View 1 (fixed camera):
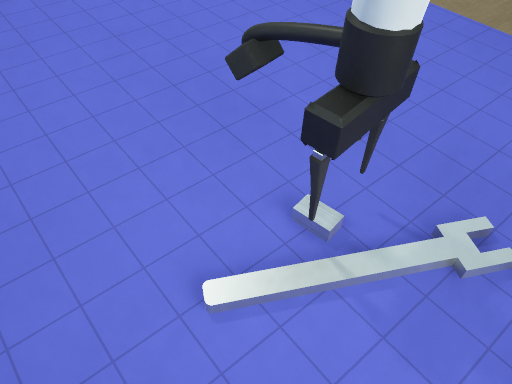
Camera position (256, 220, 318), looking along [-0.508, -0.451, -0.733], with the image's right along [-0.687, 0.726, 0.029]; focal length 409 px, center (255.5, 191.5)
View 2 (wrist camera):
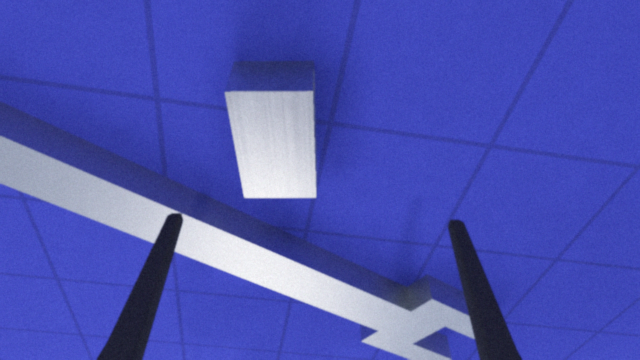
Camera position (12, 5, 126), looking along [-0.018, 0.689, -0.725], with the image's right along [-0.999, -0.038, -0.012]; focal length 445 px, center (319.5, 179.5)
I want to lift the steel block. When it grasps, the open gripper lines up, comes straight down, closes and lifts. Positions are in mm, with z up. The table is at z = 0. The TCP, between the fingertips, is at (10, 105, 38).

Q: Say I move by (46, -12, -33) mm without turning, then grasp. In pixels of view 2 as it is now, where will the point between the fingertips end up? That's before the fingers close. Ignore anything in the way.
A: (179, 117)

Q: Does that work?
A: No

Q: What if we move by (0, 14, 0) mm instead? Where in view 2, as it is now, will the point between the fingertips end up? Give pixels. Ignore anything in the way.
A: (314, 248)

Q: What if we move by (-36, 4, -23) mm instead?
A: (421, 180)

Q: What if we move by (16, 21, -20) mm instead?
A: (269, 215)

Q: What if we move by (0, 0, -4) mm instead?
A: (316, 211)

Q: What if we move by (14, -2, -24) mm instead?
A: (274, 160)

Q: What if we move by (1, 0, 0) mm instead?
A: (312, 220)

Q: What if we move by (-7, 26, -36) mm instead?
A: (331, 195)
